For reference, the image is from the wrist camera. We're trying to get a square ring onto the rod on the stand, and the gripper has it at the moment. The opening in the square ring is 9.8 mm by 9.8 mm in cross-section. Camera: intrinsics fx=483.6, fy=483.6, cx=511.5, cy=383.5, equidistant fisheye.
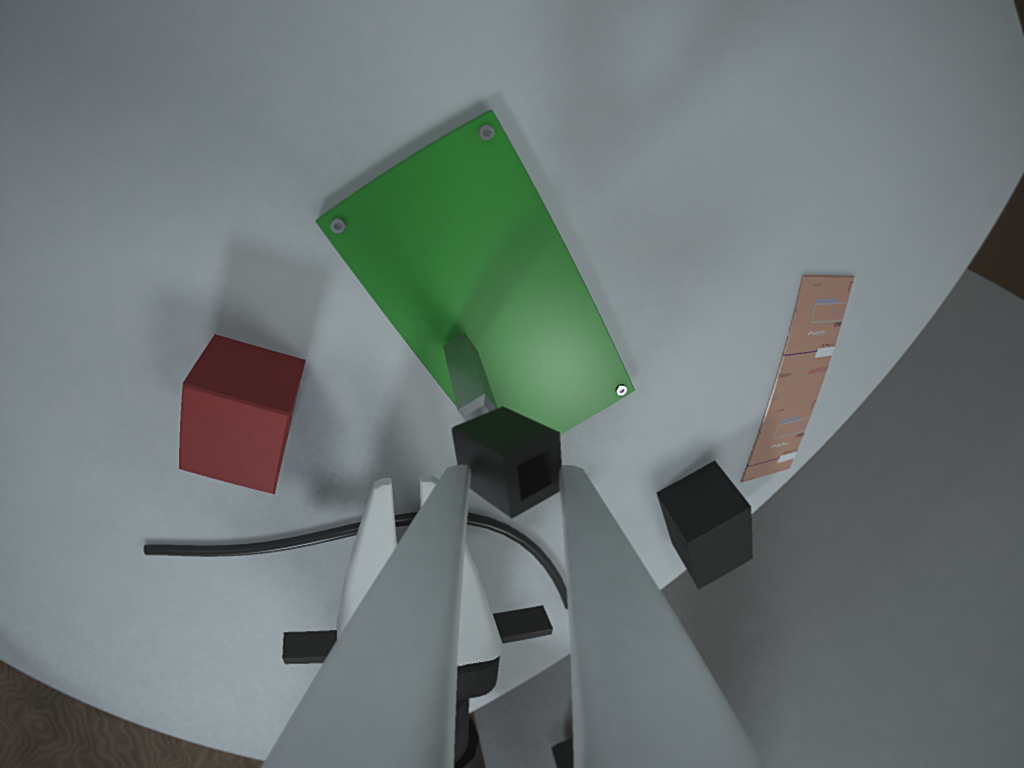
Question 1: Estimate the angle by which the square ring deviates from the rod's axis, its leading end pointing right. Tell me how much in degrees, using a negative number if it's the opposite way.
-27.4
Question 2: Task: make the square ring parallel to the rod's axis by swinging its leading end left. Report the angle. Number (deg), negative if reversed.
-27.4
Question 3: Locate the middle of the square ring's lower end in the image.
(481, 444)
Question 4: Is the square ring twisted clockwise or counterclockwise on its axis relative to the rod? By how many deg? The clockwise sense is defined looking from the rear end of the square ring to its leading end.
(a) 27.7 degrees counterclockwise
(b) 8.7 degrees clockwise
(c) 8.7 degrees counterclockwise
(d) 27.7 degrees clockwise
d
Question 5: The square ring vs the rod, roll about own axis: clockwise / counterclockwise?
Clockwise
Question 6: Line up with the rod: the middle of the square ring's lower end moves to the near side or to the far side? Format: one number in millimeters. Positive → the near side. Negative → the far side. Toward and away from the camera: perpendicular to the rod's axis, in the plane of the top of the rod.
0.6
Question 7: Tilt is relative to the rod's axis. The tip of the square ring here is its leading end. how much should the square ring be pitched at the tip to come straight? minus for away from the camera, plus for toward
+7.0°
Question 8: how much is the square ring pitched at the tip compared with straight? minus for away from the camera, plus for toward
-7.0°
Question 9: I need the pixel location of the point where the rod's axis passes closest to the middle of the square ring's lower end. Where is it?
(487, 440)
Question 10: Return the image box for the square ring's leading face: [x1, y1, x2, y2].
[450, 404, 510, 483]
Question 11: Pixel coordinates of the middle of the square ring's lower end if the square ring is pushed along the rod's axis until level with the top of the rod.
(475, 419)
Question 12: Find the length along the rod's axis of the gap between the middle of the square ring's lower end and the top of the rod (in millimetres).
11.3 mm
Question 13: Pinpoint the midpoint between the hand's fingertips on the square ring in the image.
(514, 470)
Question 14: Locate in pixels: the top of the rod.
(480, 416)
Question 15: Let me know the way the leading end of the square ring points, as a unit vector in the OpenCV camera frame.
[-0.62, -0.24, 0.75]
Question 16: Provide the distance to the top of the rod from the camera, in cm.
13.6 cm
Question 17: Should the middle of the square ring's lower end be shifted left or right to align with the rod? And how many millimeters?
Right, 1.7 mm
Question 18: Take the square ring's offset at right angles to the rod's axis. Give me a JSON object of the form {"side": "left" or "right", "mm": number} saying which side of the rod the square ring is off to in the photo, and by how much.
{"side": "left", "mm": 1.7}
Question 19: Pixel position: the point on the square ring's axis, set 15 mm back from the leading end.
(517, 465)
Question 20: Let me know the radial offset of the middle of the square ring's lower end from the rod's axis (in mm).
1.8 mm
